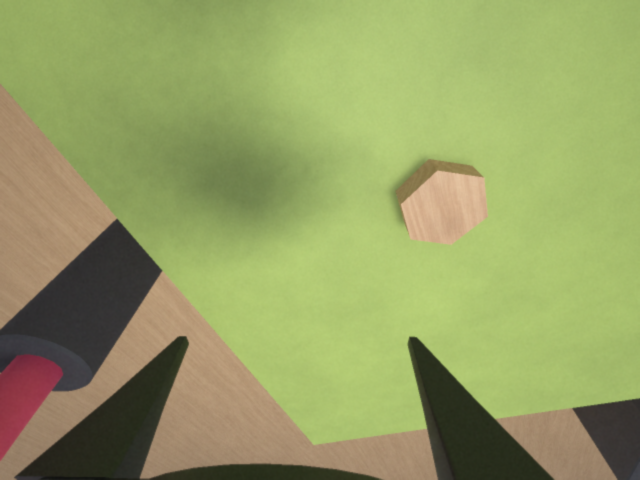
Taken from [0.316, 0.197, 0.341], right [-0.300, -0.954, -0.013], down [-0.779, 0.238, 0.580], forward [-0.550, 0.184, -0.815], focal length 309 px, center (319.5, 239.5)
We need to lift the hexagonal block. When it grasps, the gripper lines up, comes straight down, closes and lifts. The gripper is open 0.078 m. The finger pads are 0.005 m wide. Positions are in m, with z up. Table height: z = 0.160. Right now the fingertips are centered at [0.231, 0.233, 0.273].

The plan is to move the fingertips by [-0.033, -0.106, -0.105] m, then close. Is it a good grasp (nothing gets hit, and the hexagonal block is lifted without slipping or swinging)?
No

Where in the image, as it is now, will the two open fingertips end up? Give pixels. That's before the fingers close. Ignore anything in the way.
[423, 200] and [548, 199]

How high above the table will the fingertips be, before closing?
0.008 m
